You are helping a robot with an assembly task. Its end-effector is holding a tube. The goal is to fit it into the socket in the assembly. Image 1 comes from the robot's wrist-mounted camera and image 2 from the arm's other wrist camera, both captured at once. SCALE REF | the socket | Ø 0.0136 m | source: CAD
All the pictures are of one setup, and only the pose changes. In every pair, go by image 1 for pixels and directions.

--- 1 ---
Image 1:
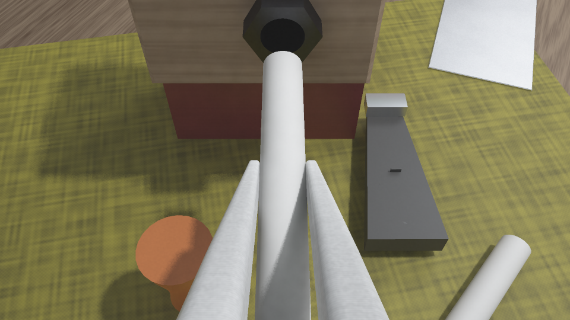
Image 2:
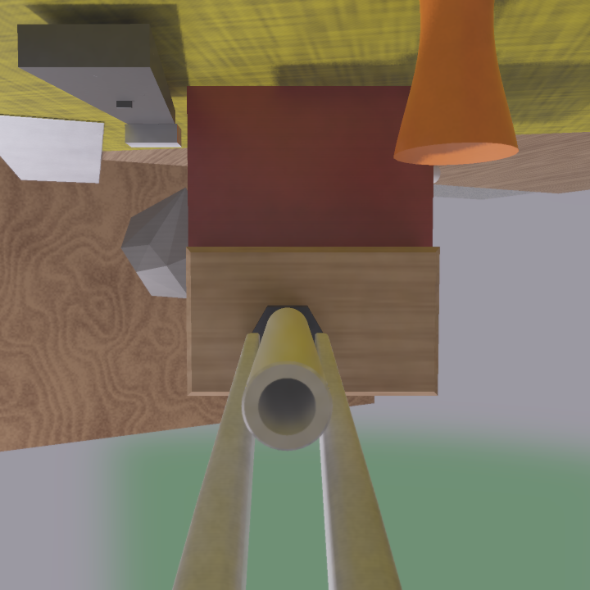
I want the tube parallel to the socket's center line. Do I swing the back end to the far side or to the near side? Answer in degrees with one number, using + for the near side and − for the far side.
0.1
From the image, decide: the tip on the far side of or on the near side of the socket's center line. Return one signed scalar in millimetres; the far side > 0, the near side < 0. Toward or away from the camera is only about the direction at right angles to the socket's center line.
5
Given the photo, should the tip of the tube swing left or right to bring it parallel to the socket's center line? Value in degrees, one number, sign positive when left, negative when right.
0.0
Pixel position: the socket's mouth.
[282, 37]
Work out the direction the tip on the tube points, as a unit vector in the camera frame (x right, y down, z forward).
[0.00, -0.80, 0.60]

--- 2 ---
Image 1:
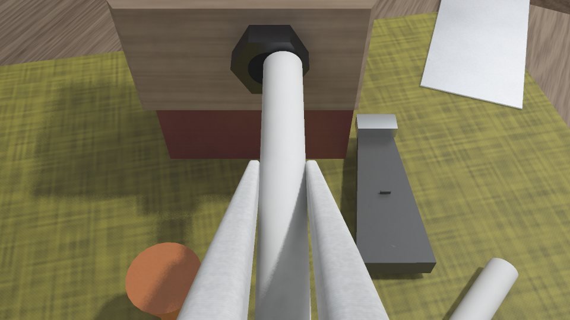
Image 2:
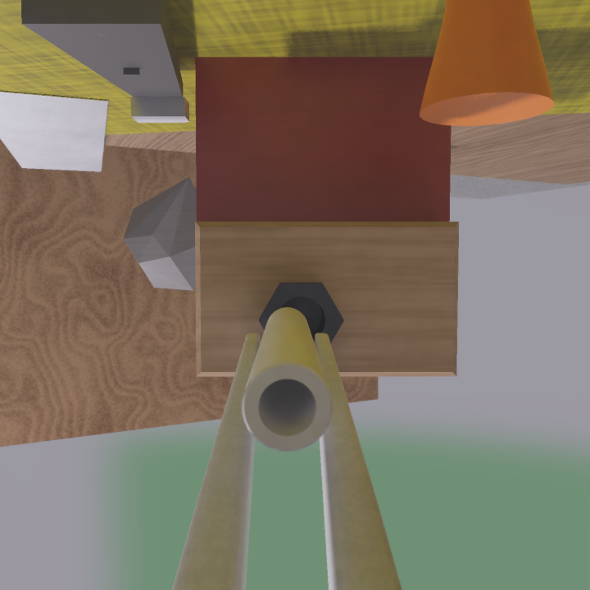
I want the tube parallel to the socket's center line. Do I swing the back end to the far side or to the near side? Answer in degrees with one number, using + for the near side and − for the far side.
0.0
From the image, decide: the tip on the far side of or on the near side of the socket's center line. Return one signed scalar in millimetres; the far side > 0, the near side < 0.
-2
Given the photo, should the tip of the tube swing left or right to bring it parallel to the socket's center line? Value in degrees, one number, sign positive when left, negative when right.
0.0
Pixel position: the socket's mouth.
[269, 69]
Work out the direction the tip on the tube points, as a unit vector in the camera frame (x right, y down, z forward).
[0.00, -0.80, 0.60]
